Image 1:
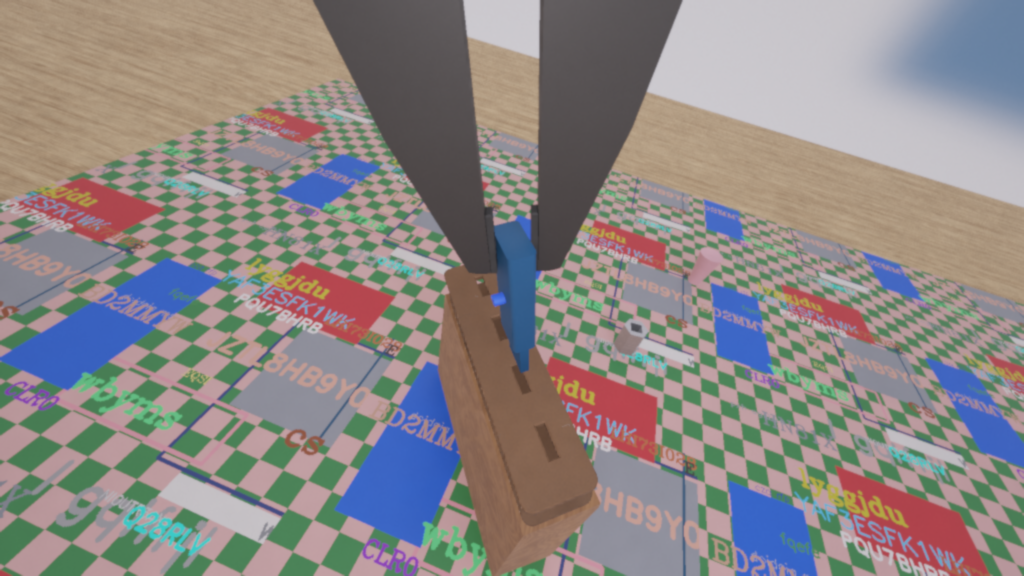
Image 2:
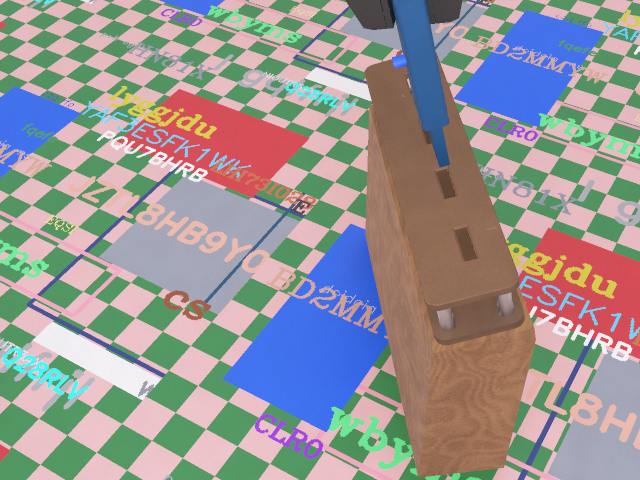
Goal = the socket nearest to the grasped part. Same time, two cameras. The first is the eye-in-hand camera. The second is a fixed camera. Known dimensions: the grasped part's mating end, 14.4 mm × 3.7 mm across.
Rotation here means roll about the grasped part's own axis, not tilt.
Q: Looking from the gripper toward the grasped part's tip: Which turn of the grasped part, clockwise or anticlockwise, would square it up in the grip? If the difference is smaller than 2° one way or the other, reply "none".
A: Clockwise

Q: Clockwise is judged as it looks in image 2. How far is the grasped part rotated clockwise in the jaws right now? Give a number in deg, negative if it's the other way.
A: -18

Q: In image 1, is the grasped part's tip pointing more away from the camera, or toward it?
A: Away

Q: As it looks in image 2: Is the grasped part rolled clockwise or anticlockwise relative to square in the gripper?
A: Anticlockwise

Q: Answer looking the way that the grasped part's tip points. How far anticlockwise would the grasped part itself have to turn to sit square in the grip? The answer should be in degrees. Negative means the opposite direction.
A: -18
